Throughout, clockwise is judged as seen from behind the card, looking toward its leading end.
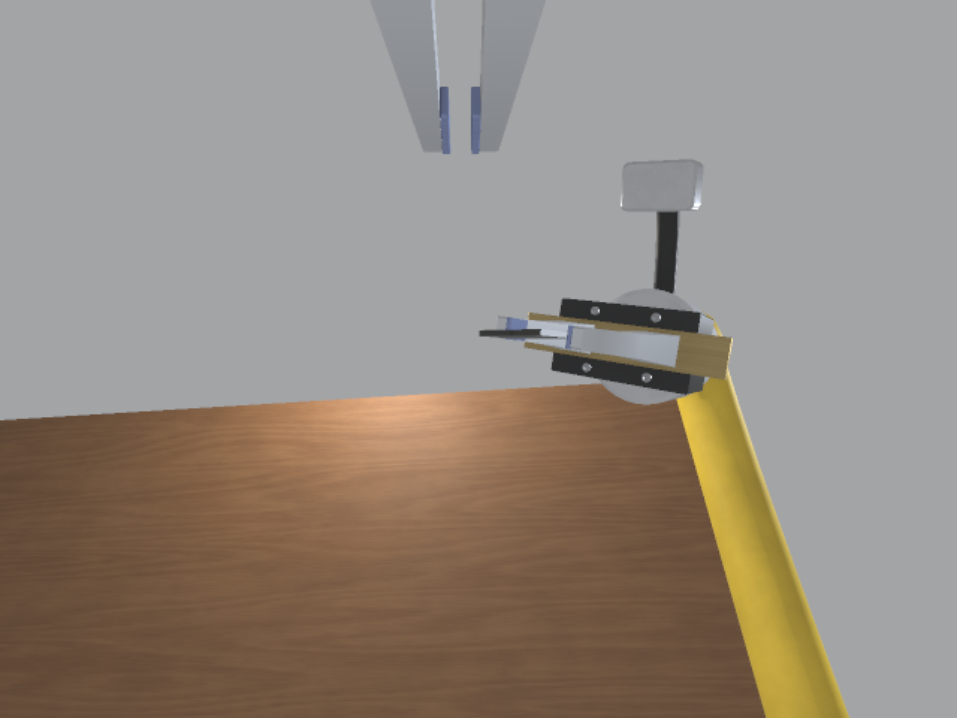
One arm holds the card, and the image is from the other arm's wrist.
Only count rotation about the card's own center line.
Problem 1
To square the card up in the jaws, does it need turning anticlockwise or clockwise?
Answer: anticlockwise
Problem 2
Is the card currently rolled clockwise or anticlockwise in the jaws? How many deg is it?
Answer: clockwise, 8 deg
